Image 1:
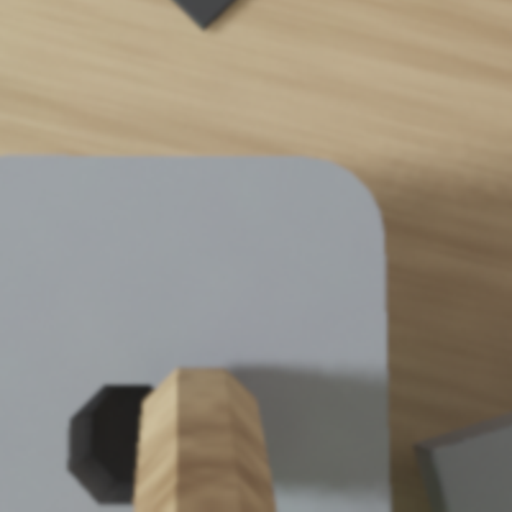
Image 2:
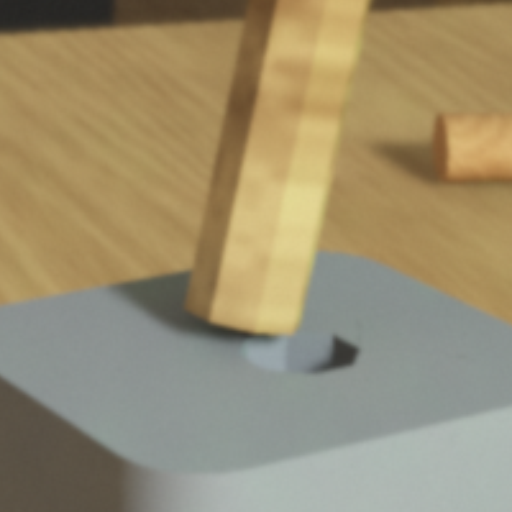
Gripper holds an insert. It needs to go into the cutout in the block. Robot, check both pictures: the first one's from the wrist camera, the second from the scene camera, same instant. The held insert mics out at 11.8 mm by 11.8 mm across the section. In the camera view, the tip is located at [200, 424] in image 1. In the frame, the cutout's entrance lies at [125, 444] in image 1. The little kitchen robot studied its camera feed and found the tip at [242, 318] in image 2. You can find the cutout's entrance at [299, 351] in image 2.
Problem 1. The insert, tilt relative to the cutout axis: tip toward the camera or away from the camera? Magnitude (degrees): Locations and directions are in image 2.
toward, 9°
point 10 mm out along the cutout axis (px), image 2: [302, 260]
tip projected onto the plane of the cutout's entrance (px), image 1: [200, 423]
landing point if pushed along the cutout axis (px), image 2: [241, 332]
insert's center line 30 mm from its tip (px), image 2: [301, 39]
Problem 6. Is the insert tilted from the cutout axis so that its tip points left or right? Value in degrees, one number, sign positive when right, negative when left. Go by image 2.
-10
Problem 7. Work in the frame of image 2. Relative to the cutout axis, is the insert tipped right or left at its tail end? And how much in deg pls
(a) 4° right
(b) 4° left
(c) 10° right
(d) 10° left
c
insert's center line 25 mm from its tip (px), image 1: [203, 505]
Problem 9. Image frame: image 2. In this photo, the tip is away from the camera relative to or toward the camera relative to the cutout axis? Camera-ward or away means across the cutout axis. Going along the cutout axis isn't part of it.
away
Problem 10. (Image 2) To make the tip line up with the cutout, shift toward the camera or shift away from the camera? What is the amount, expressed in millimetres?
toward, 5.3 mm
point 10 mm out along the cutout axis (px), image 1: [119, 449]
